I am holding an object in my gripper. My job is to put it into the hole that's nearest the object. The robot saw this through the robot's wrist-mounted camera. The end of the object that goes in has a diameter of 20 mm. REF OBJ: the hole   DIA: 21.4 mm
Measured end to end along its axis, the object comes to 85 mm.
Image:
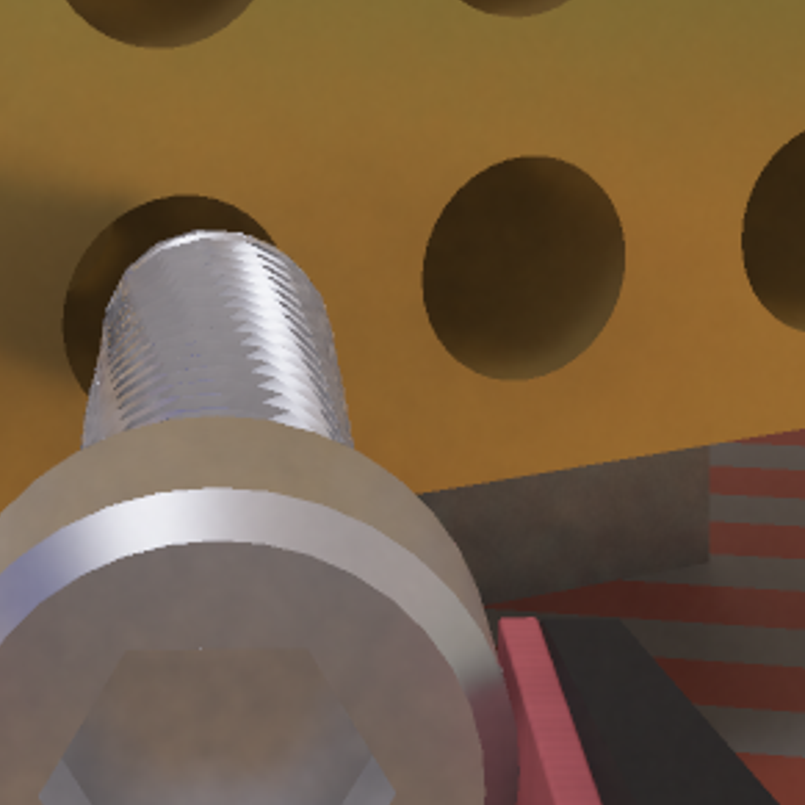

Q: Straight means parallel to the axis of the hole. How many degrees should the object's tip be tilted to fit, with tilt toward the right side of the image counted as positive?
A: -20.9°

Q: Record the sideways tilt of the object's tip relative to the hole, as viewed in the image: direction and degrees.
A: Right, 20.9°

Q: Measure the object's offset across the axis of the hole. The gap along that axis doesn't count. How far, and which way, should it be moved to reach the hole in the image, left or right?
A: 1.3 mm left

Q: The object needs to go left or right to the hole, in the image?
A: Left

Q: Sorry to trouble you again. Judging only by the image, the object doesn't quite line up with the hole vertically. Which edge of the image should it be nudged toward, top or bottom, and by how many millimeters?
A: Top, 0.9 mm

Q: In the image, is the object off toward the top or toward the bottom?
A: Bottom

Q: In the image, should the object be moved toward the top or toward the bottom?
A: Top
